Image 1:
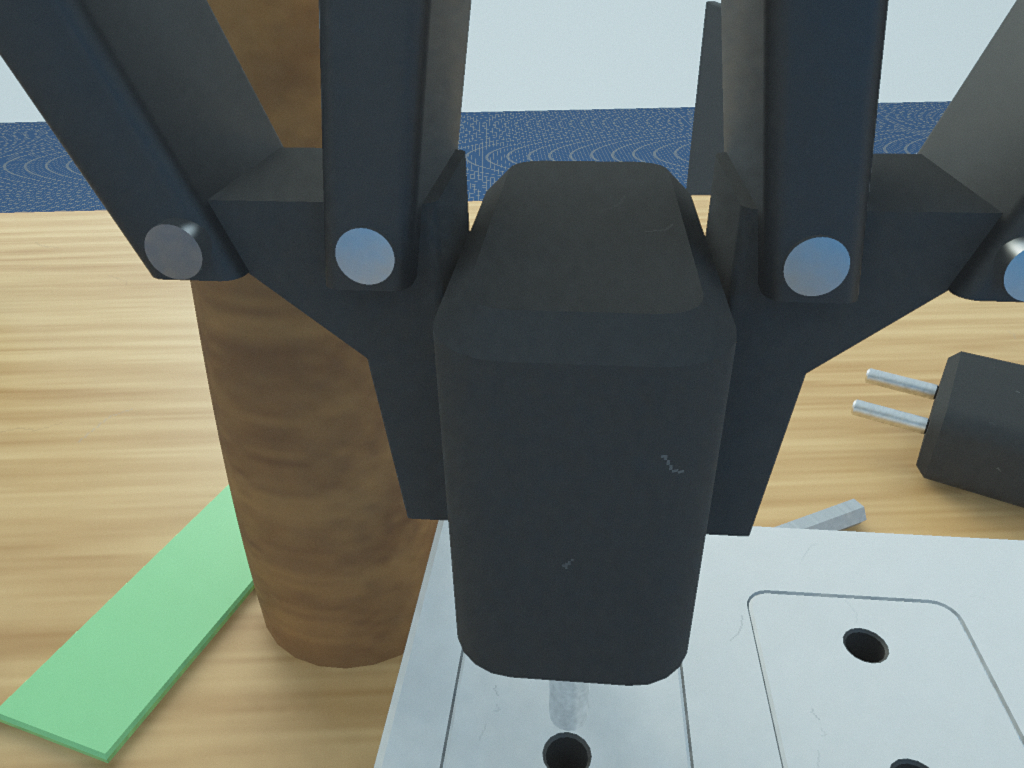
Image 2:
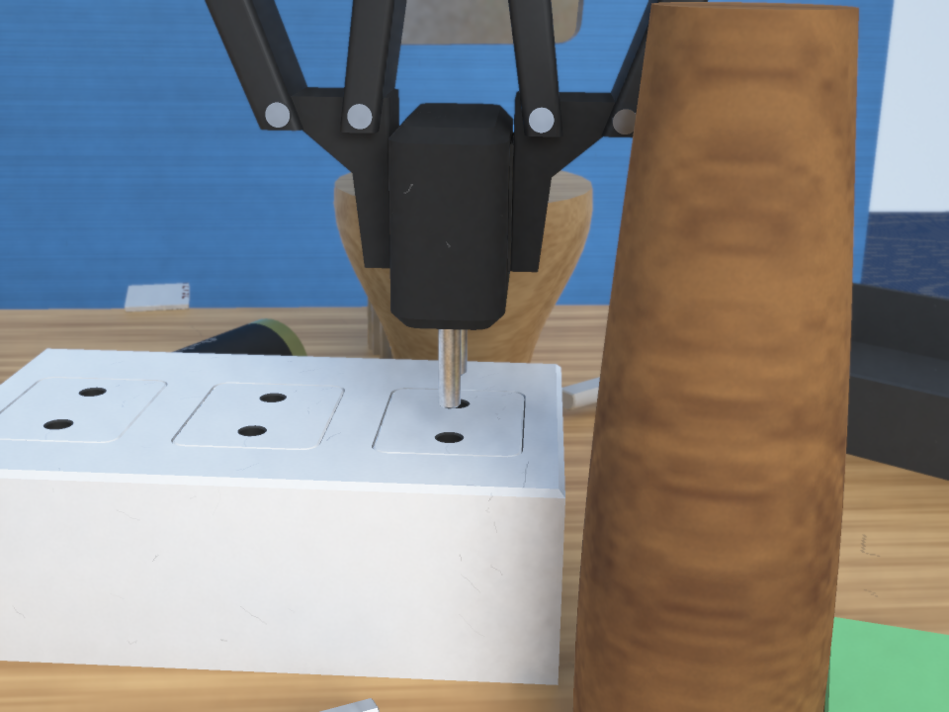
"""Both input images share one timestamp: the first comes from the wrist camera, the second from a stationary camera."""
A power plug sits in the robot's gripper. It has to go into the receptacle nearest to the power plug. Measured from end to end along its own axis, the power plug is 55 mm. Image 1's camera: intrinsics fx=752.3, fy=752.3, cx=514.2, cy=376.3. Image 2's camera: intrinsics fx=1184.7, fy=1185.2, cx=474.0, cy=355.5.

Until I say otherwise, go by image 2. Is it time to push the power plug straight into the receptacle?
Yes. It's lined up and straight, so push it straight in.
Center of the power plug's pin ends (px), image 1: x=570, y=647
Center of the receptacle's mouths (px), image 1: x=569, y=685
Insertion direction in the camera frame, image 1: [0.01, 0.85, 0.52]
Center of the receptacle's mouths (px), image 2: x=452, y=419
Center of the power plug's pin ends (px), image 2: x=453, y=388
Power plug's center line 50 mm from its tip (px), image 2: x=454, y=143
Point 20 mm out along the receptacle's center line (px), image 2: x=453, y=327
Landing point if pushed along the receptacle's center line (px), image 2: x=452, y=420
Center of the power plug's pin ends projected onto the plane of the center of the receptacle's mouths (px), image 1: x=569, y=682
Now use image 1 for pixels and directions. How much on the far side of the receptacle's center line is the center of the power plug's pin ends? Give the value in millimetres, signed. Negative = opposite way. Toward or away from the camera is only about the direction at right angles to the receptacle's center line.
0.3
